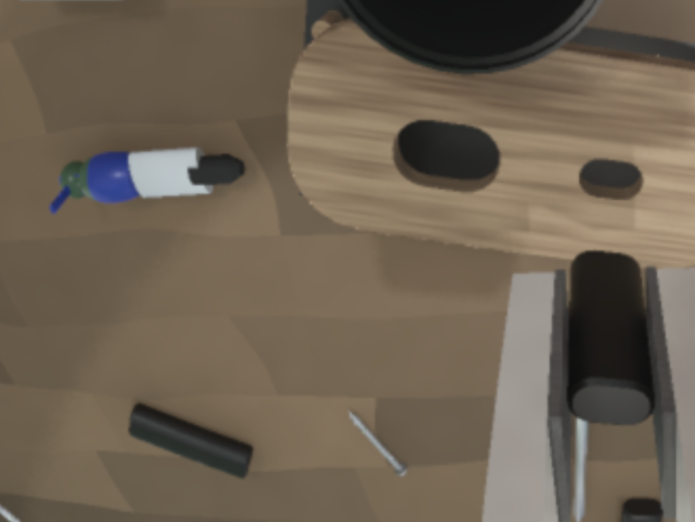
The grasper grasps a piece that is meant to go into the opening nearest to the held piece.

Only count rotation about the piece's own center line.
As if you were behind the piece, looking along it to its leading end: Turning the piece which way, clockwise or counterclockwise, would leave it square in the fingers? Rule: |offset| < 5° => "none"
counterclockwise

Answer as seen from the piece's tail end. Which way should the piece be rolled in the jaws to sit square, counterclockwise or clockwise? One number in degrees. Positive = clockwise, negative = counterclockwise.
-10

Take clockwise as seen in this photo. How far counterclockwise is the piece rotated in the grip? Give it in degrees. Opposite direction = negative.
-10
